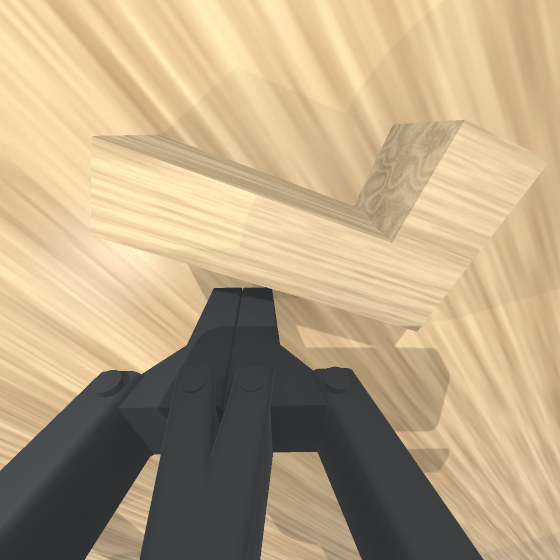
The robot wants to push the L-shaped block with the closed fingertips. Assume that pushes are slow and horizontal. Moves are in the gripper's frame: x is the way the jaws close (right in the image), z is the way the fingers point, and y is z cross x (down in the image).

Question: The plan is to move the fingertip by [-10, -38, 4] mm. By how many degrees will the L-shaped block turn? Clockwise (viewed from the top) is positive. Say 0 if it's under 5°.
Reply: 34

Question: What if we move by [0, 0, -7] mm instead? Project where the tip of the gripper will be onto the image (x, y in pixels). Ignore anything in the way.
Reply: [242, 329]

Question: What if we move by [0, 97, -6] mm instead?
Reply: [260, 464]

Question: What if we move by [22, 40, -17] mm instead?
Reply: [315, 433]
